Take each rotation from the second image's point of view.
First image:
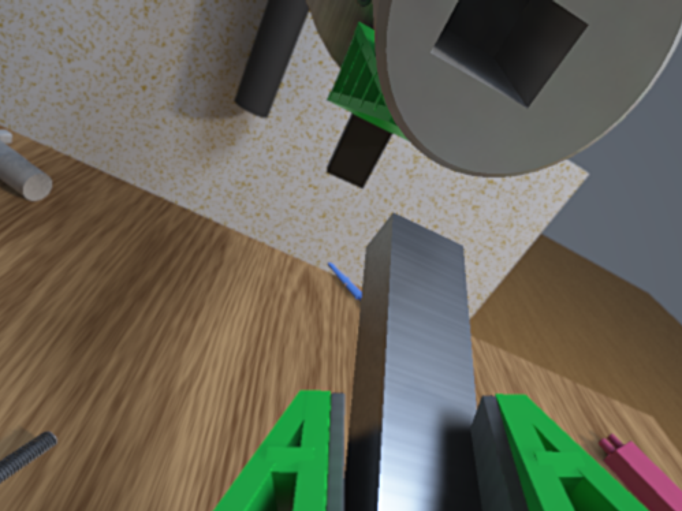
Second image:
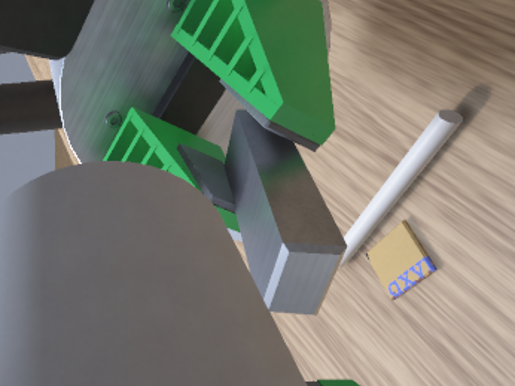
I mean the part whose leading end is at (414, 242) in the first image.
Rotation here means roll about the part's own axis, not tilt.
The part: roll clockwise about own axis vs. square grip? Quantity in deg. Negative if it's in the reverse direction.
-25.8
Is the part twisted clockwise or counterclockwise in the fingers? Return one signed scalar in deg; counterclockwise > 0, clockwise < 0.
25.8
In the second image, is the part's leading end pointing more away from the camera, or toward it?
Toward
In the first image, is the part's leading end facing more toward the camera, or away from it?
Away
